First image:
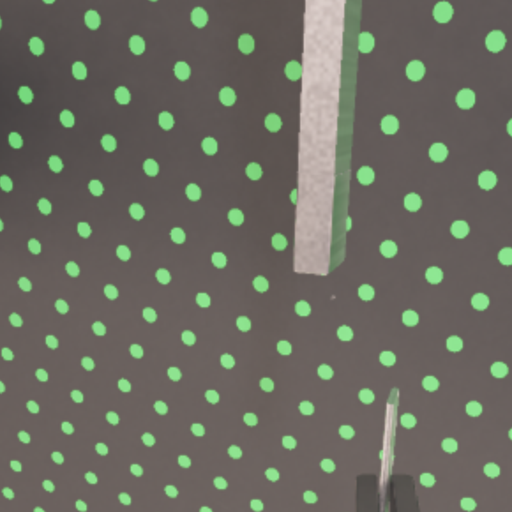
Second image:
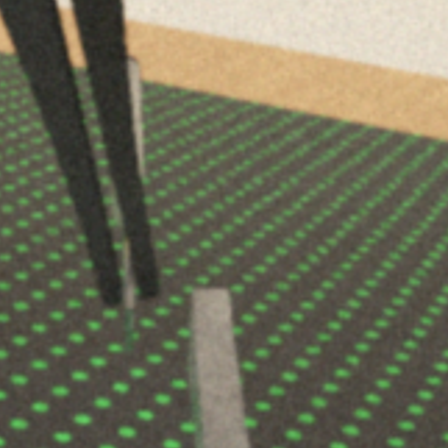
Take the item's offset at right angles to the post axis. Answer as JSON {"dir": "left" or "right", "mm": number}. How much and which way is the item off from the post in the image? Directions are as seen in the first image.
{"dir": "left", "mm": 14}

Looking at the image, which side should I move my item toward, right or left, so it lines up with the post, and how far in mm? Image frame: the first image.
Right, 14 mm

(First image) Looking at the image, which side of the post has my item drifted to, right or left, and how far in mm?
Left, 14 mm

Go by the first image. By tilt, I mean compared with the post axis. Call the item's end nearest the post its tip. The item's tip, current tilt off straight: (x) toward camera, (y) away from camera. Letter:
x

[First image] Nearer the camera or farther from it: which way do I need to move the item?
Farther from it.

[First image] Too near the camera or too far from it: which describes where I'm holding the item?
Too near the camera.
